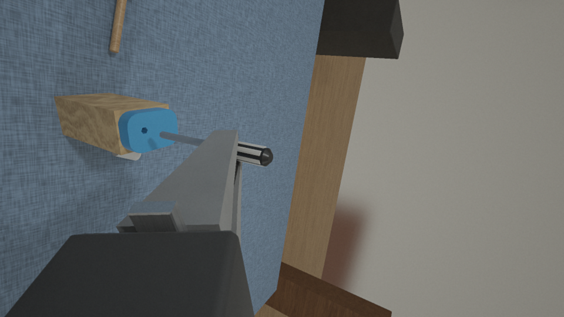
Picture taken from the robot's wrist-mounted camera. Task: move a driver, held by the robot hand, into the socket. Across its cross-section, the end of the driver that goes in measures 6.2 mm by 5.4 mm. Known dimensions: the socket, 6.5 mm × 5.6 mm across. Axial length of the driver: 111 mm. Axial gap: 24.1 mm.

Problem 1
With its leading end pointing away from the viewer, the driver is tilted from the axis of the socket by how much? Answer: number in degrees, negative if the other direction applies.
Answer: 1
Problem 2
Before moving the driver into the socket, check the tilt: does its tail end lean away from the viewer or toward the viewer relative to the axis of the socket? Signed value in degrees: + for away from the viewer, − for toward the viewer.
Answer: -1
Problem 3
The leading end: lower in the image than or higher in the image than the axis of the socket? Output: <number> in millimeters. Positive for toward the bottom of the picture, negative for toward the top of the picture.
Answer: -0.6
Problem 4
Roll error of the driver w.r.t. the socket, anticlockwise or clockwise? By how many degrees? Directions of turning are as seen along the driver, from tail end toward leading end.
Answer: Hard to tell from this view: probably between 14° clockwise and 24° anticlockwise. A closer look or another angle would help.
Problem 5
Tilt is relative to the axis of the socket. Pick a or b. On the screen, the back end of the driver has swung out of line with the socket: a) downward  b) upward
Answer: b
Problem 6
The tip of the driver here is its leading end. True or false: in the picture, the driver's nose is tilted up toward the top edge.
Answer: False
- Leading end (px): (161, 134)
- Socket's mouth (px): (144, 130)
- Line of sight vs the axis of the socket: 36°
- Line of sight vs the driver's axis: 38°
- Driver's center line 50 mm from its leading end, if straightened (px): (204, 146)
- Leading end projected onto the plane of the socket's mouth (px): (144, 129)
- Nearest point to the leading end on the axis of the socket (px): (162, 135)
